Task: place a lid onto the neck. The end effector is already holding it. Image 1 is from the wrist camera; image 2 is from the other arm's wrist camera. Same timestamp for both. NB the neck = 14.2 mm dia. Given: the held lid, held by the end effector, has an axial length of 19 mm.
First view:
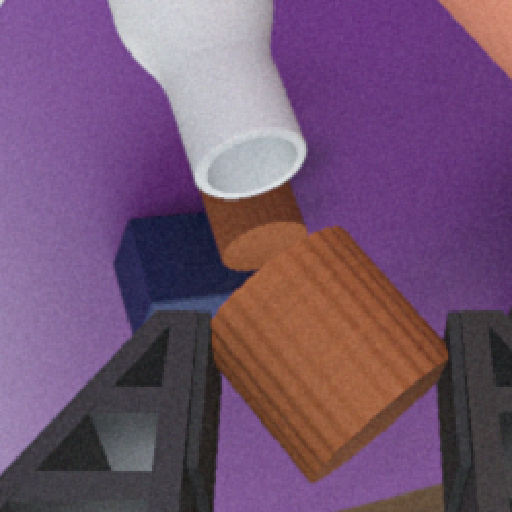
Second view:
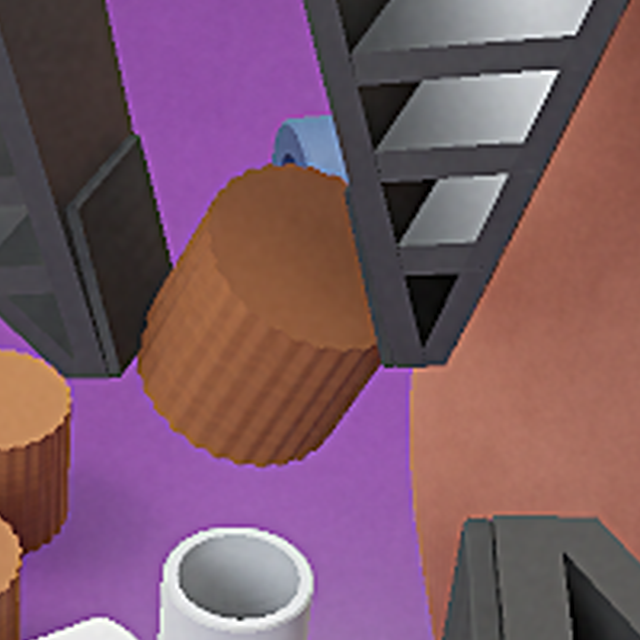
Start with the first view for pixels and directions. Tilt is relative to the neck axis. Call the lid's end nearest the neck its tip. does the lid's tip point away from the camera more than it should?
no

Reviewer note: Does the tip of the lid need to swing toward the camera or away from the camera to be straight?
The tip needs to swing 10° away from the camera.

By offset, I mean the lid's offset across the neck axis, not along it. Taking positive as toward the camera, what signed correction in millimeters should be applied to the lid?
-6 mm

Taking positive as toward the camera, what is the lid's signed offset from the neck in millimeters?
+6 mm

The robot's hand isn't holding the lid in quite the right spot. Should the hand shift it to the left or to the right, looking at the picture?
It should shift it to the right.

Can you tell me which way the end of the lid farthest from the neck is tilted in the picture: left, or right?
Right

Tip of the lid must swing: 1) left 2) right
2

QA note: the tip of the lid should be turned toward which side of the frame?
Right
